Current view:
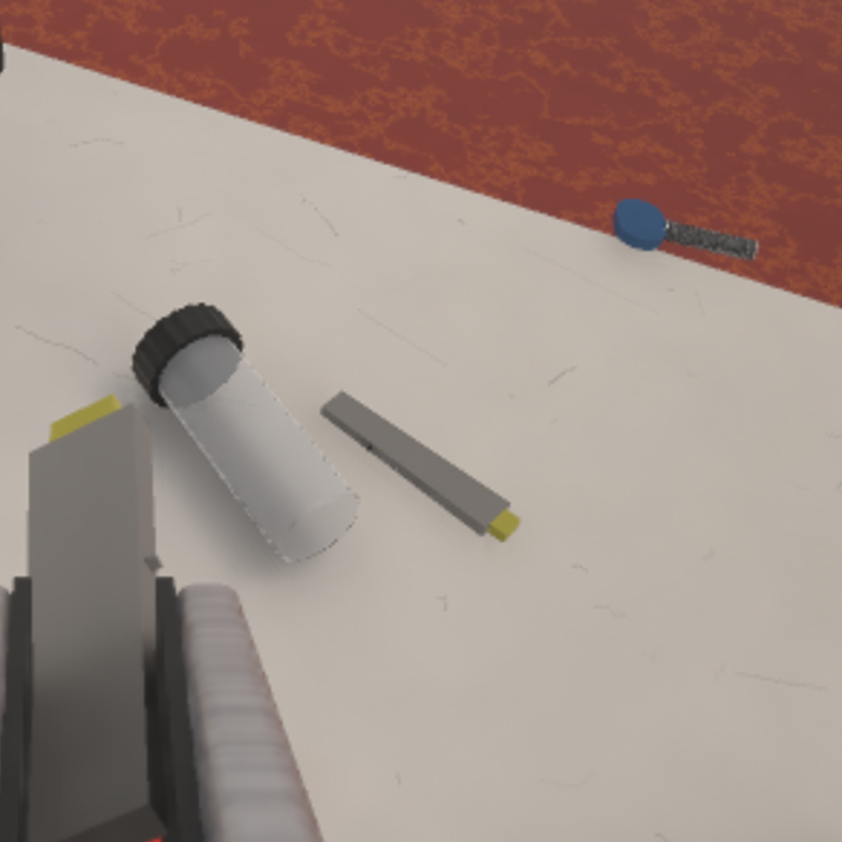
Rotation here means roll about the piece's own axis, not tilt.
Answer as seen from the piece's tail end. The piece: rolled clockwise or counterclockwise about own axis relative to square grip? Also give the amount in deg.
Counterclockwise, 29°
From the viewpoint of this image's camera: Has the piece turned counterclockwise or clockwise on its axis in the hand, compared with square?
Counterclockwise
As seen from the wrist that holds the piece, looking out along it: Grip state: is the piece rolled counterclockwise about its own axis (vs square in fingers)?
Yes
